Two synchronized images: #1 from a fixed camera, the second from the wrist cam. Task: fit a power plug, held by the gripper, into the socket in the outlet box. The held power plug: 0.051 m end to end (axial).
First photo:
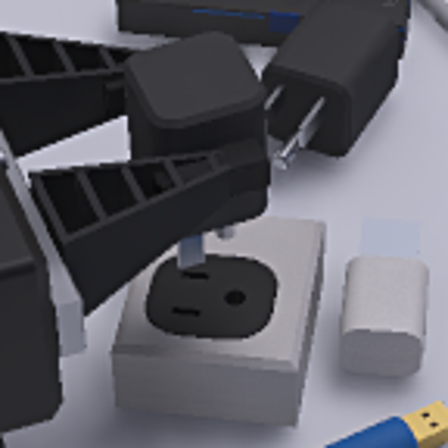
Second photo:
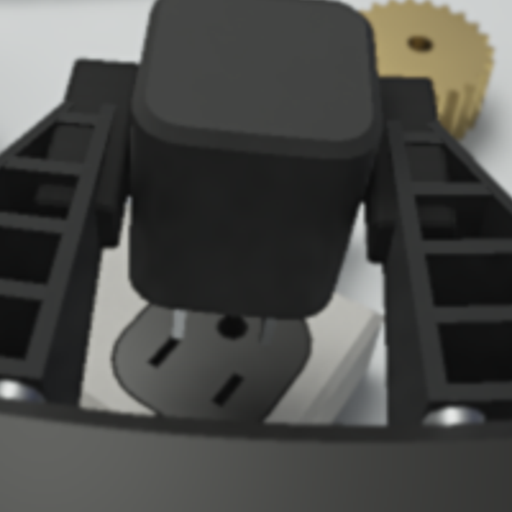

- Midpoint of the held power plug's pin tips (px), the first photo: (202, 240)
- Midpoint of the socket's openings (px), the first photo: (211, 295)
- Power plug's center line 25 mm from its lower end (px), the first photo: (198, 163)
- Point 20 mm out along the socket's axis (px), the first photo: (208, 235)
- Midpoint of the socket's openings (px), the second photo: (213, 350)
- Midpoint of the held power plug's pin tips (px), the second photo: (224, 297)
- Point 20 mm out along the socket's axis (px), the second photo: (218, 286)
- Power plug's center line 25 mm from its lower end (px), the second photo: (240, 199)
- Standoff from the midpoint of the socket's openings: 19.9 mm
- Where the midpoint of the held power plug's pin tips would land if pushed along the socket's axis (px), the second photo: (218, 360)
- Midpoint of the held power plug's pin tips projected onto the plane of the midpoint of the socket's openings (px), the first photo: (205, 300)
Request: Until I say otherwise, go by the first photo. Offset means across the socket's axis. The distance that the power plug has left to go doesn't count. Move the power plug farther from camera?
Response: Yes
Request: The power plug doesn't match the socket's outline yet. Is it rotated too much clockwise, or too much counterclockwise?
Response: It's rotated too much counterclockwise.
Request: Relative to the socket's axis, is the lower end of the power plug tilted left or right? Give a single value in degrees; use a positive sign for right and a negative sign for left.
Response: 0
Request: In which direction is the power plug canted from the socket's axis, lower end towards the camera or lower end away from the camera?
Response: Away
